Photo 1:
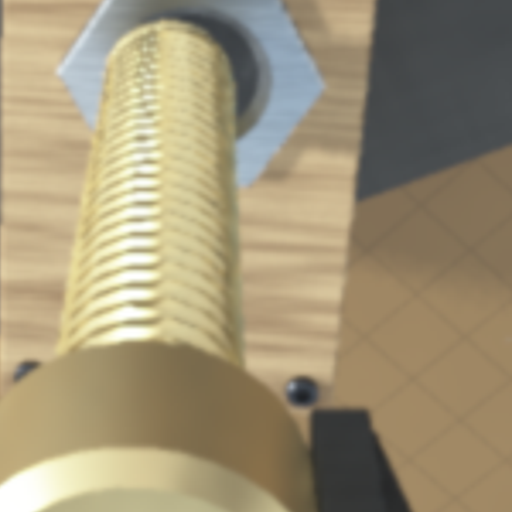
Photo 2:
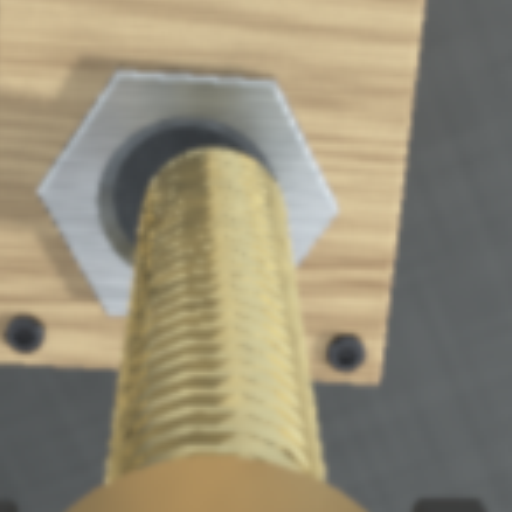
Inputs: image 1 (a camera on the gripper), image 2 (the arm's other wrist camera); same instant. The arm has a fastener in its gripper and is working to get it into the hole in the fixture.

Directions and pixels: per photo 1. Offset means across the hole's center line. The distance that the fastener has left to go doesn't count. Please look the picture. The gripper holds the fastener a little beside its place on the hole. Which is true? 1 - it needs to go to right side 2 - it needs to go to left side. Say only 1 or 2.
1
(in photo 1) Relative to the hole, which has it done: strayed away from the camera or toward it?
toward
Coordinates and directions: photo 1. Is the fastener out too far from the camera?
No
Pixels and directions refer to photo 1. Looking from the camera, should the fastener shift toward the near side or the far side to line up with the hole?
Far side
